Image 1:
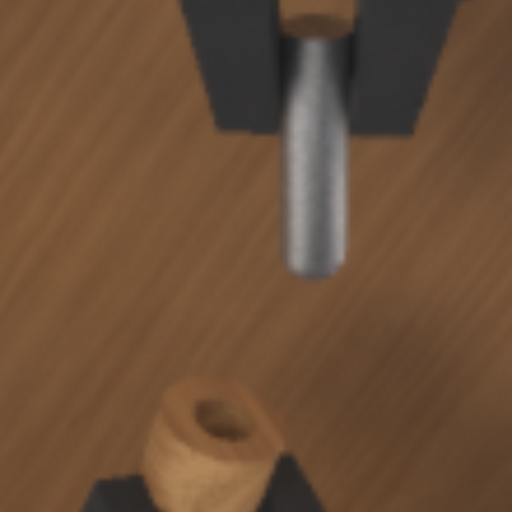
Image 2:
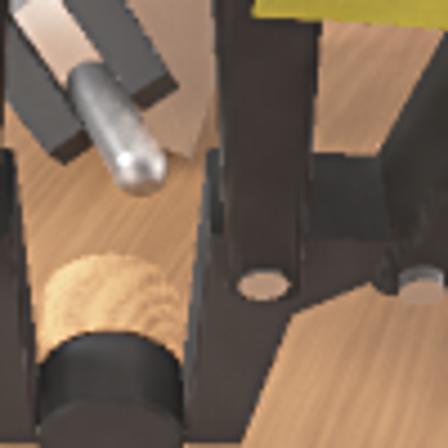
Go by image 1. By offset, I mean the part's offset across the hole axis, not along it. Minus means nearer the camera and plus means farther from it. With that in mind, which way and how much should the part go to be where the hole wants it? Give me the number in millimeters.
-3.6 mm

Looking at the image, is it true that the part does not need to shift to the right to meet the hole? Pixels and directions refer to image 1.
Yes

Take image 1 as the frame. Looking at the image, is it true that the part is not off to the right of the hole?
No

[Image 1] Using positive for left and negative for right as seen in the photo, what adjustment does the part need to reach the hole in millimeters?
+4.2 mm

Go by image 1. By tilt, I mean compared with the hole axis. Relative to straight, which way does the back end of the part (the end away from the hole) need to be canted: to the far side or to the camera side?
Far side

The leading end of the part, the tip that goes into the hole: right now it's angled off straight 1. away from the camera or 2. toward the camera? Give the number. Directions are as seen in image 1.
1

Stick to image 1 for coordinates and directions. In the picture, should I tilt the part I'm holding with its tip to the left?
Yes
